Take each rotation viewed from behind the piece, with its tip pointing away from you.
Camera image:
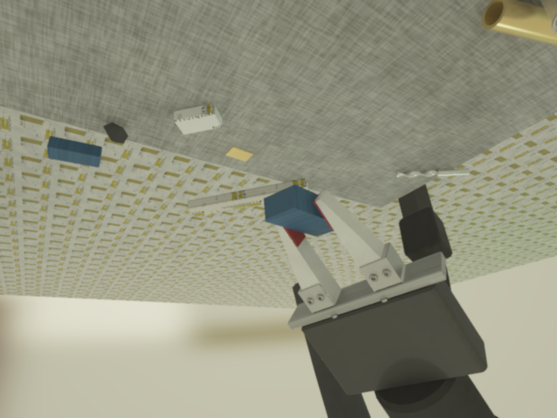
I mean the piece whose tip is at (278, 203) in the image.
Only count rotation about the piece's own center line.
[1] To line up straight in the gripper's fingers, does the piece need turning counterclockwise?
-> no

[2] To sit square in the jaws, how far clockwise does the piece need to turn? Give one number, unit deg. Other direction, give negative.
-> 8
